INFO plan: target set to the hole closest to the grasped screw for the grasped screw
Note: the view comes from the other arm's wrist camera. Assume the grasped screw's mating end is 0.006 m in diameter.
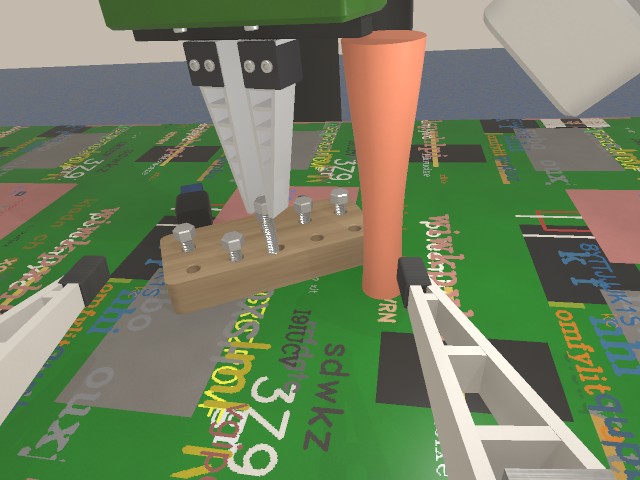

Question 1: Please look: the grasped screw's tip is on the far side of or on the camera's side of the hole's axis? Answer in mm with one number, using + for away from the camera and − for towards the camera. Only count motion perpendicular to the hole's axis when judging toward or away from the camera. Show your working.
Tip at (273, 251), hole at (277, 247)
Gap along the axis ≈ 0.2 mm
Pushed straight in, it lands at (273, 251)
Its miss has a component of 3.9 px towards the camera
Scale that way ≈ 1.09 px/mm
Offset = 3.9 / 1.09 = 3.6 mm
So: -3.6
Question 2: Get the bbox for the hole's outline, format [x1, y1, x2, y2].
[270, 243, 284, 250]
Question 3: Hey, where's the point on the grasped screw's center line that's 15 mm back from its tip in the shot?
(269, 225)
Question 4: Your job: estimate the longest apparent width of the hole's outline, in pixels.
13
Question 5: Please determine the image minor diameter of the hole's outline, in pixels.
7
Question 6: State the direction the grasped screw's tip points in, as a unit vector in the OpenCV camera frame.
[0.09, 0.85, 0.51]
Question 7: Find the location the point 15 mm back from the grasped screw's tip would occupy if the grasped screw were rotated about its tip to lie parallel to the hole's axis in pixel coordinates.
(269, 225)
